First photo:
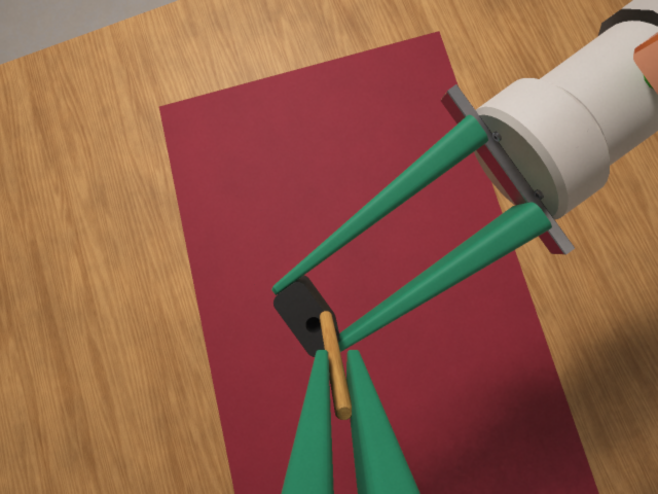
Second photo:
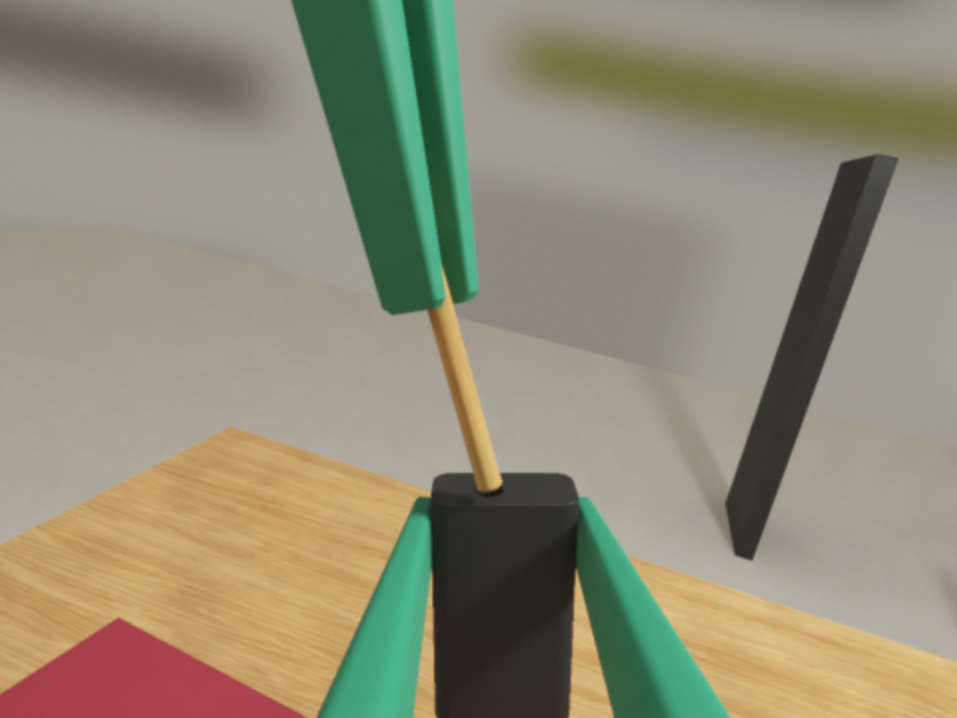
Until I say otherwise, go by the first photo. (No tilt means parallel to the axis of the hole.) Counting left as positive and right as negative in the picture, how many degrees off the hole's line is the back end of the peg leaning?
-4°
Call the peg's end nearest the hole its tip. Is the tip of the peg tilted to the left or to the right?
The tip is tilted to the left.
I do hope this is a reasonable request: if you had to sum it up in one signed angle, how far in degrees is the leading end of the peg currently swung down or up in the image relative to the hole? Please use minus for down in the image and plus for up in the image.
+16°
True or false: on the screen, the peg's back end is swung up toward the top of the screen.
False
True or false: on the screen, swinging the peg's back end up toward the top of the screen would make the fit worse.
False
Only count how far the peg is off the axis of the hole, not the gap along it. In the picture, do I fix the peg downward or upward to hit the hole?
Fix it downward in the picture.
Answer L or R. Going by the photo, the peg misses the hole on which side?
R
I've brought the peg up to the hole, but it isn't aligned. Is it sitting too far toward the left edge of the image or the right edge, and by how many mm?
The right edge, 5.7 mm
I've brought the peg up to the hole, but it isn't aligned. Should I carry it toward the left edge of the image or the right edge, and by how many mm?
The left edge, 5.7 mm
